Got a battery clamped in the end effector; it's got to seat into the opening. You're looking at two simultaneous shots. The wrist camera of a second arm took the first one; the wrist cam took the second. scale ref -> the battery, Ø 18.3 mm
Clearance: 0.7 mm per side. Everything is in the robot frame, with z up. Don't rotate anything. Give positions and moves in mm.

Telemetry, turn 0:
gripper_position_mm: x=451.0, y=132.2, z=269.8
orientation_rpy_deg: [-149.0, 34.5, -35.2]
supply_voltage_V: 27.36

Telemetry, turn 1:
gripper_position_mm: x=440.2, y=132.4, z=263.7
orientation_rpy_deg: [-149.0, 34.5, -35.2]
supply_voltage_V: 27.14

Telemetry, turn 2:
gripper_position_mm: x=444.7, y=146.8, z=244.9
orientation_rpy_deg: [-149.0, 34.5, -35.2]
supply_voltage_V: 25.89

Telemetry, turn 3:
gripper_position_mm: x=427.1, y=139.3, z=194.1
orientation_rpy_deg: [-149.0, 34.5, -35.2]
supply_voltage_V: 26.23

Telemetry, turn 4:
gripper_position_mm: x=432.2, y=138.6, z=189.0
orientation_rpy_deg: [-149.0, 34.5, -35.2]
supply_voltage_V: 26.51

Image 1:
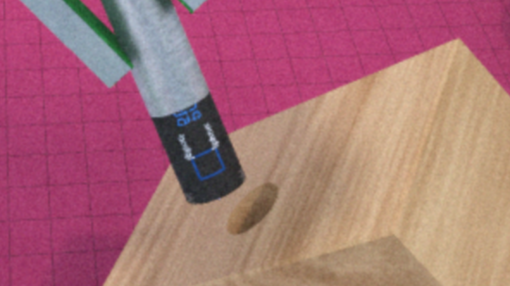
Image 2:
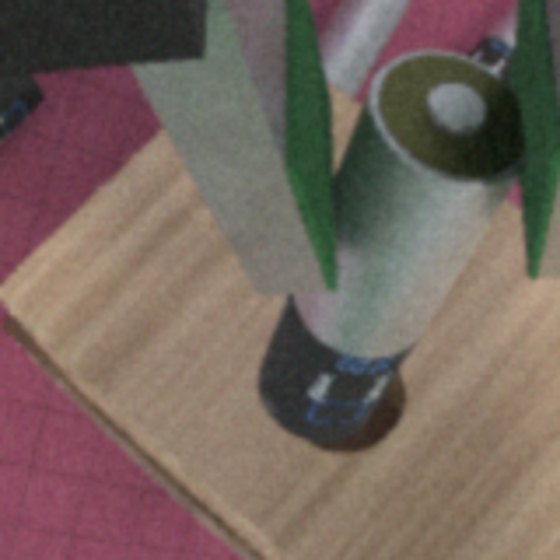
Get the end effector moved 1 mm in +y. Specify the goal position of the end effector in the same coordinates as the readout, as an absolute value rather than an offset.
x=432.2, y=139.6, z=189.0

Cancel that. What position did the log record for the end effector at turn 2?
x=444.7, y=146.8, z=244.9
